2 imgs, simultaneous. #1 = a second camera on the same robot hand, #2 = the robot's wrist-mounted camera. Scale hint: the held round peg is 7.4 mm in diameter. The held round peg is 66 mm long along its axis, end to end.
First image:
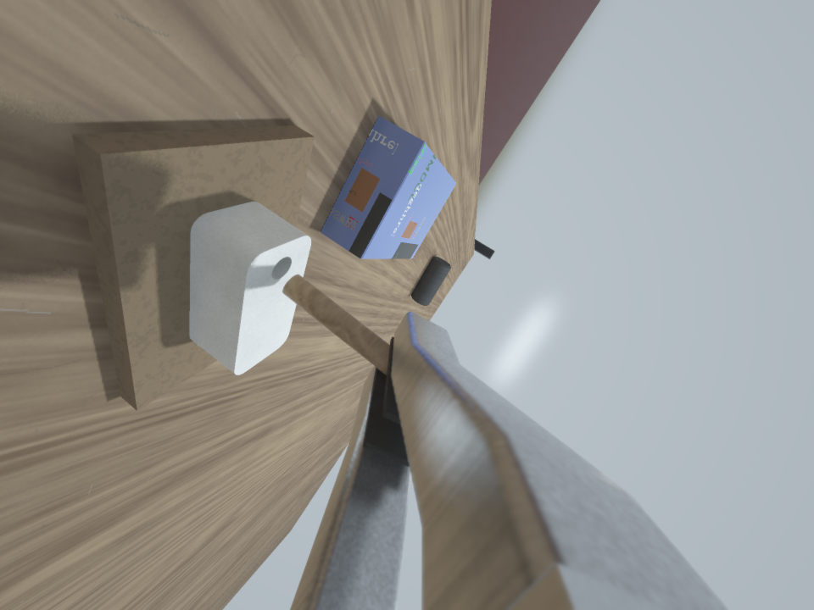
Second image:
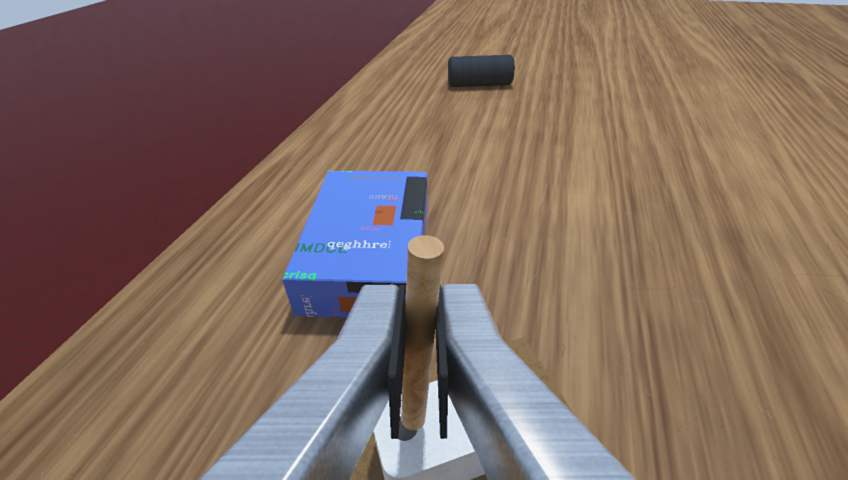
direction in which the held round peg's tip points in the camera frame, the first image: [-0.79, -0.60, 0.12]
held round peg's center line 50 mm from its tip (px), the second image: (421, 302)
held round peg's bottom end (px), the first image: (291, 284)

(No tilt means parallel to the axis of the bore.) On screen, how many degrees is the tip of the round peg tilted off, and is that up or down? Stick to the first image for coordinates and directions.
3°, up

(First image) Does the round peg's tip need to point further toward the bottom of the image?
Yes
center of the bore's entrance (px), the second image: (404, 427)
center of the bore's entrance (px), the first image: (281, 268)
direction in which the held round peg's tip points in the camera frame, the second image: [-0.05, 0.78, 0.62]

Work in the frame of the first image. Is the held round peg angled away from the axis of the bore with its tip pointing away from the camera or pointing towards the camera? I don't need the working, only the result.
towards

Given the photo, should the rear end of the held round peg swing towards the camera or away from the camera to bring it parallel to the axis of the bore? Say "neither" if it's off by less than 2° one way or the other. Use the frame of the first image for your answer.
towards
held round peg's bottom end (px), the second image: (413, 418)

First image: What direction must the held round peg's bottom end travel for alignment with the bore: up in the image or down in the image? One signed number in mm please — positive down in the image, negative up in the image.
-2.2

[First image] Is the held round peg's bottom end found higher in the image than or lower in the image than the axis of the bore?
lower
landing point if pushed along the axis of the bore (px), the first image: (279, 275)
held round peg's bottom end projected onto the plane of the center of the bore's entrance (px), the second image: (413, 425)
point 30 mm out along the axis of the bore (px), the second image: (399, 372)

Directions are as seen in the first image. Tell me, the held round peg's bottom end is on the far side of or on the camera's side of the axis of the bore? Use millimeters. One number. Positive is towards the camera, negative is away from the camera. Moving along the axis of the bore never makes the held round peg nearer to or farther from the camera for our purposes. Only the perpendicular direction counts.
-1.7

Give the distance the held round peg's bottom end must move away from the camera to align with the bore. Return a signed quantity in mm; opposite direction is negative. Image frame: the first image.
-1.7
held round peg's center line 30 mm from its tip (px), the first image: (370, 346)
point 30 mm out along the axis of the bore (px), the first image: (362, 324)
